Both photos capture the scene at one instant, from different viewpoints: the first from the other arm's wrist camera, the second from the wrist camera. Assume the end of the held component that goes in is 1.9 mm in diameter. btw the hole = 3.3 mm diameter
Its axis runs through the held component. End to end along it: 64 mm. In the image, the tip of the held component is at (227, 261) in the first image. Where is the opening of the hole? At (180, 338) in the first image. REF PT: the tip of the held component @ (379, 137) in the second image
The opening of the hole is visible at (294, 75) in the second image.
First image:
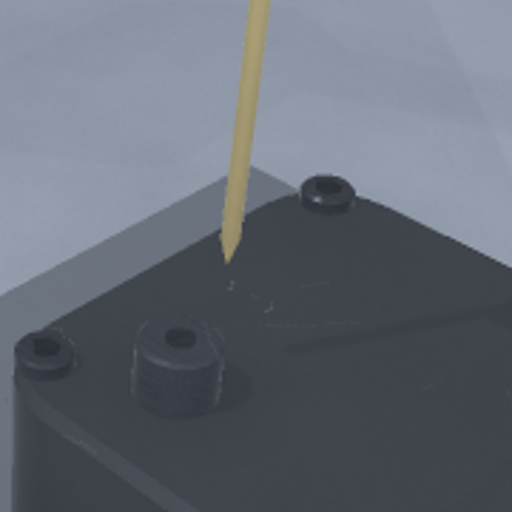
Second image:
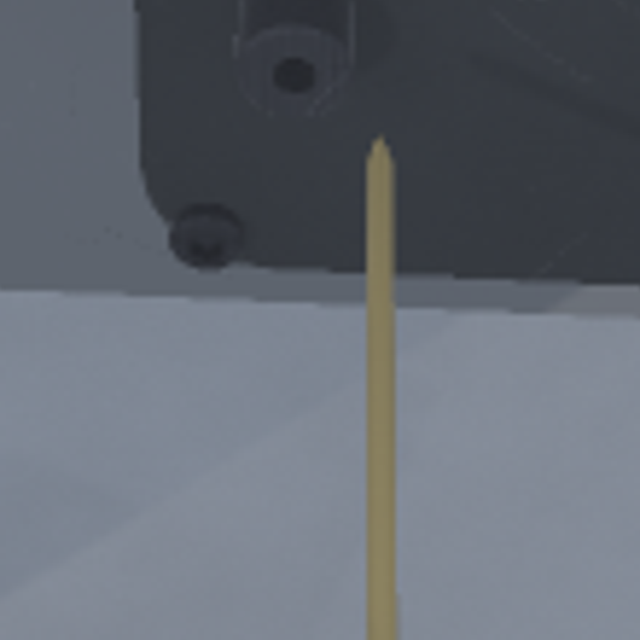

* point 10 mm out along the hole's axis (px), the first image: (188, 253)
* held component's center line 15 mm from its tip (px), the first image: (244, 127)
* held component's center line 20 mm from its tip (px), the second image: (380, 350)
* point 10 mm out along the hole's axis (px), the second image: (291, 173)
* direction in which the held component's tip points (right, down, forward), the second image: [-0.01, -0.83, 0.56]
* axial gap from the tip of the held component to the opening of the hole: 6.1 mm
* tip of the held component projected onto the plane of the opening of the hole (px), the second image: (379, 78)
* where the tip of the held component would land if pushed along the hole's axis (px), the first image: (221, 312)
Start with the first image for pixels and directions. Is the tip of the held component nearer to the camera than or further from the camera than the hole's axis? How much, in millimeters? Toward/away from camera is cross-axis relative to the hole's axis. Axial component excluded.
5.0 mm further
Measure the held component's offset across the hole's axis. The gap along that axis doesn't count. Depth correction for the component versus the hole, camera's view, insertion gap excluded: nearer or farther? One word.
nearer
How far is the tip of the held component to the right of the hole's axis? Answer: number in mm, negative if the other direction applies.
3.7
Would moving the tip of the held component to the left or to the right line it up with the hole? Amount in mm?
3.7 mm left
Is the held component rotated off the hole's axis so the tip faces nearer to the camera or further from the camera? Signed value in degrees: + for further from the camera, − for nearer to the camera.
0
